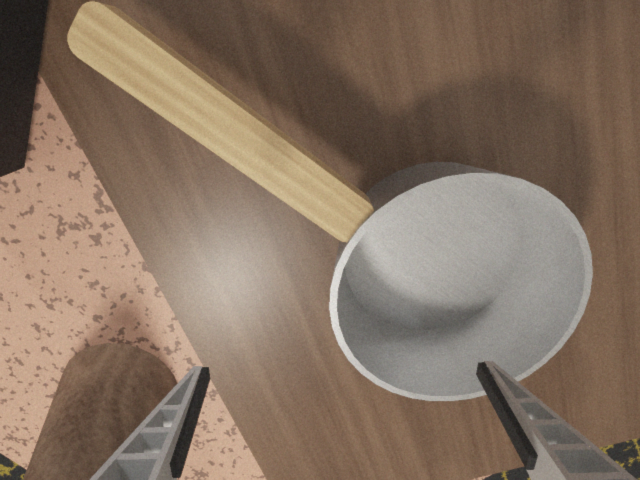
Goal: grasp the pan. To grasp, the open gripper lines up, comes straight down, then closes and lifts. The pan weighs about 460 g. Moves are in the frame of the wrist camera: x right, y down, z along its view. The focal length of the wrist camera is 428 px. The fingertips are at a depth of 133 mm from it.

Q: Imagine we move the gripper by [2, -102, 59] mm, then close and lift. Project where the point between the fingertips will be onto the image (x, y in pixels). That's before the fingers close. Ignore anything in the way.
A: [342, 103]

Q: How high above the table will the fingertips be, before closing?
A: 30 mm

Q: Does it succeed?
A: No.

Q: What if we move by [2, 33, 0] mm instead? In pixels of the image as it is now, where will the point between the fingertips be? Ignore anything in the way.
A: [351, 476]

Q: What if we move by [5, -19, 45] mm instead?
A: [348, 291]

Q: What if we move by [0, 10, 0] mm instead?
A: [344, 402]

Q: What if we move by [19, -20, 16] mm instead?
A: [395, 299]
